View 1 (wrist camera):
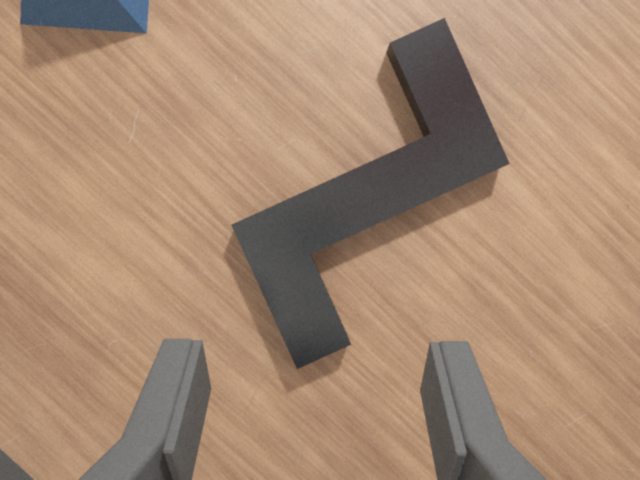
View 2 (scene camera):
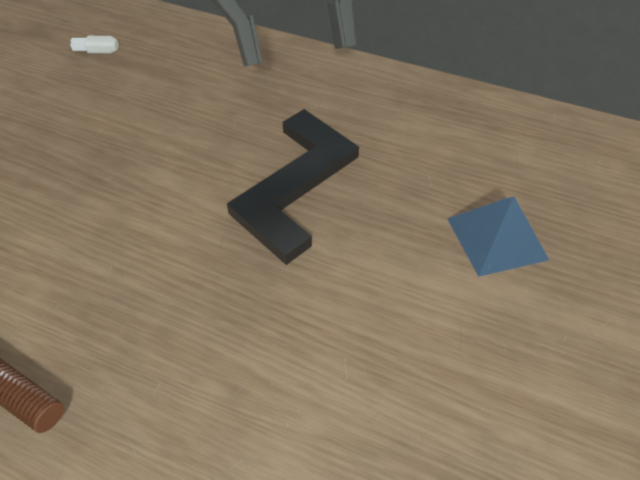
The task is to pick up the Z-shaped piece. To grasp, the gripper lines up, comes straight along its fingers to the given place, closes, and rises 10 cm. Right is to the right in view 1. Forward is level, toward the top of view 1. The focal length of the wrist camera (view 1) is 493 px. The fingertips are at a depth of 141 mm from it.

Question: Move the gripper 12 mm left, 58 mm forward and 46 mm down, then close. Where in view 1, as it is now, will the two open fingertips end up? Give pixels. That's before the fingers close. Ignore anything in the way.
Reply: [202, 179] and [367, 181]

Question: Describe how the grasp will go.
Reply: The fingers miss it, and close on air.
